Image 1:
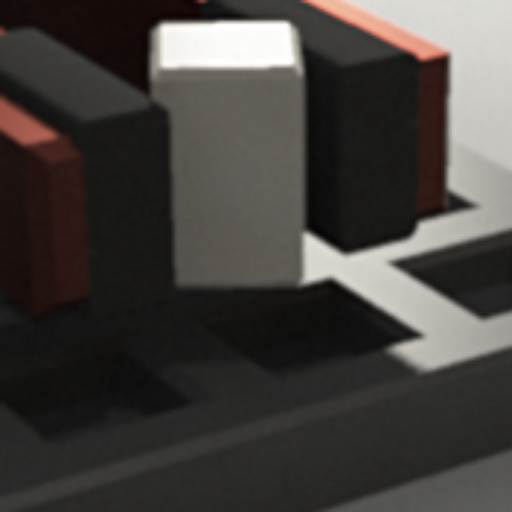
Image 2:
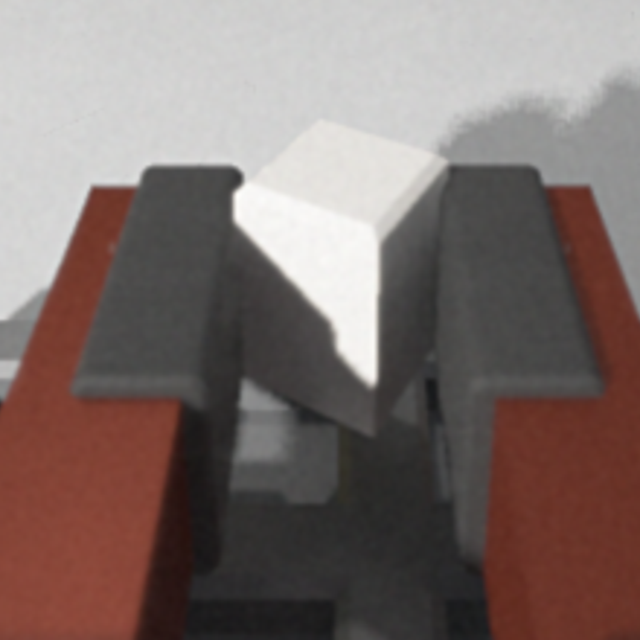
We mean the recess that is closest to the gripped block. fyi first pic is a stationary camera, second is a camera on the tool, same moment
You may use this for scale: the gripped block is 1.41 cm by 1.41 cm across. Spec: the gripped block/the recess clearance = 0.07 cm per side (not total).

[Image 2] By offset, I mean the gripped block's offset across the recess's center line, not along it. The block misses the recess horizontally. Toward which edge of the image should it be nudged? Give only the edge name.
left
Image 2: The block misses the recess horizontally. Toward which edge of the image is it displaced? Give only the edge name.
right
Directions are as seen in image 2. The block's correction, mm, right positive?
-8 mm
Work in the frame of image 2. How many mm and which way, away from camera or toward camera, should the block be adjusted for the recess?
1 mm away from the camera.
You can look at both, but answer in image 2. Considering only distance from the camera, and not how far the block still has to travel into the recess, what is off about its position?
It is too close to the camera
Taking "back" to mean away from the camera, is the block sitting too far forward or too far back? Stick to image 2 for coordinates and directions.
too far forward
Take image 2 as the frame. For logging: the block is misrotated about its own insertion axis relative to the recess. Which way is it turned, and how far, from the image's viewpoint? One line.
clockwise 30 degrees
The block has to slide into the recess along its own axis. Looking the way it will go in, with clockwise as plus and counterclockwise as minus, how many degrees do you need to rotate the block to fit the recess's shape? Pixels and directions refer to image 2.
-30°
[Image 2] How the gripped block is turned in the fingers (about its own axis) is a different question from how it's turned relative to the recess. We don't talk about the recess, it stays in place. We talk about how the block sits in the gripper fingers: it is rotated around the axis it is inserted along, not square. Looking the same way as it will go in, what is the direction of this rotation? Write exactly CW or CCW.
CW
